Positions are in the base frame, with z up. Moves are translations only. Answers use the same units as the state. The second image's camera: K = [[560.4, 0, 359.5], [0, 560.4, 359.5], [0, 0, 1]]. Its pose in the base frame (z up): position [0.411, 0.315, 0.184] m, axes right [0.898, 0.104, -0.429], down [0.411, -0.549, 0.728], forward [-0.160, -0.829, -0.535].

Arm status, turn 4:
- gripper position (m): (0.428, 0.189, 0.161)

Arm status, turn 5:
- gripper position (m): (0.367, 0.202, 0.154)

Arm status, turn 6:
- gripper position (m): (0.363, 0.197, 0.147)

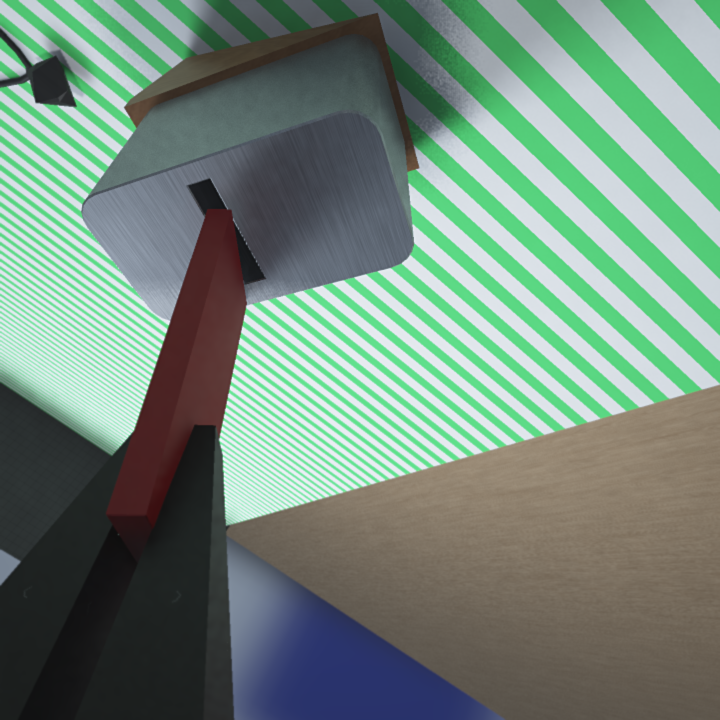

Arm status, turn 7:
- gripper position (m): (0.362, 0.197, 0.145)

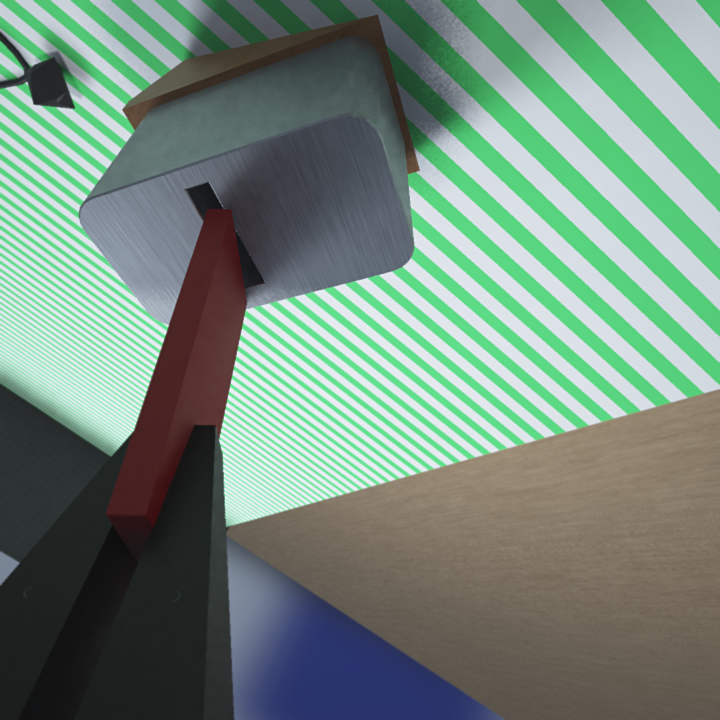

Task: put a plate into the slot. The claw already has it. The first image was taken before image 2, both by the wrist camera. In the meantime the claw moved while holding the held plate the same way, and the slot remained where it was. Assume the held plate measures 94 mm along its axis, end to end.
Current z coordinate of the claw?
0.145 m
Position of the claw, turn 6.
(0.363, 0.197, 0.147)
